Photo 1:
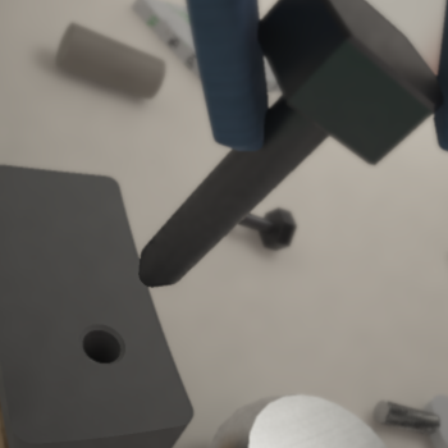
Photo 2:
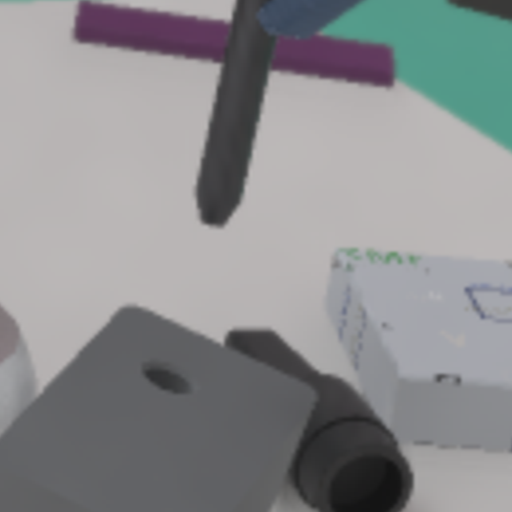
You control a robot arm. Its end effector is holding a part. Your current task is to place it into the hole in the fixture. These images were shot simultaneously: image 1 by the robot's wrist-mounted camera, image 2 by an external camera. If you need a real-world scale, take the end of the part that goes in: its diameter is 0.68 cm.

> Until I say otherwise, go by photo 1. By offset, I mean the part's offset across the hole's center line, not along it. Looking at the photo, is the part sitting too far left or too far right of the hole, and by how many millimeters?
Too far right, 4 mm

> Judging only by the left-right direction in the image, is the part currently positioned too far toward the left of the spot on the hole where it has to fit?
No

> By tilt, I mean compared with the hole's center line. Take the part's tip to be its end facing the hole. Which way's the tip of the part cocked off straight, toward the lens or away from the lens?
Away

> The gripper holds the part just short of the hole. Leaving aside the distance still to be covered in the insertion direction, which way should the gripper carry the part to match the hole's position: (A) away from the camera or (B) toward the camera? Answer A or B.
A

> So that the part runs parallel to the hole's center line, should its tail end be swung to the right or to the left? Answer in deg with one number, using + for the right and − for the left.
-13.7
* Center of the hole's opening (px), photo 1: (102, 344)
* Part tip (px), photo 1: (149, 277)
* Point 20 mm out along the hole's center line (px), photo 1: (122, 278)
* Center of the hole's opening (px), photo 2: (169, 377)
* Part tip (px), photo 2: (212, 223)
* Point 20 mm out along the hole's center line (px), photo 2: (215, 260)
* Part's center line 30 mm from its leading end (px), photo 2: (256, 20)
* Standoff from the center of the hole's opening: 24 mm
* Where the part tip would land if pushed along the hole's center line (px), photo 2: (158, 363)
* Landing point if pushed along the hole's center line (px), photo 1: (120, 356)

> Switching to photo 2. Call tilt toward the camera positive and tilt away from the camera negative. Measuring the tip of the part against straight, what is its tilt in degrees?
+11.3°
